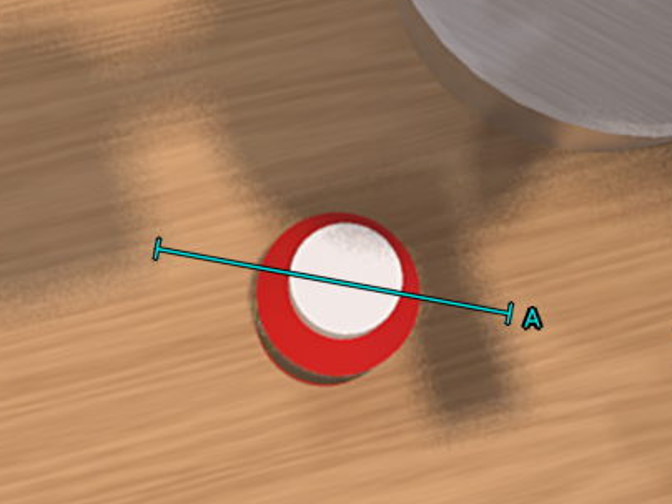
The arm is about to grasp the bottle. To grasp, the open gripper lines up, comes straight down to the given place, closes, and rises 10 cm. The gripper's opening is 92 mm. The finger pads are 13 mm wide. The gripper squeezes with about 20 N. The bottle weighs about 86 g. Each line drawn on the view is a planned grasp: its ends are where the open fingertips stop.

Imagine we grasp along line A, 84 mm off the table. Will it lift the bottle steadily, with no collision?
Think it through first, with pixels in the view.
Open fingertips: (157, 248) and (509, 313)
Way in: clear.
The fingers overlap it by 7 mm from their tips.
Width at the pads: 27 mm
Once gripped, the pads press on it head-on.
Weight: about 86 g
Center of mass: (332, 303), 0 mm horizontally from the middle of where it's gripped
The pads can hold that.
Answer: Yes
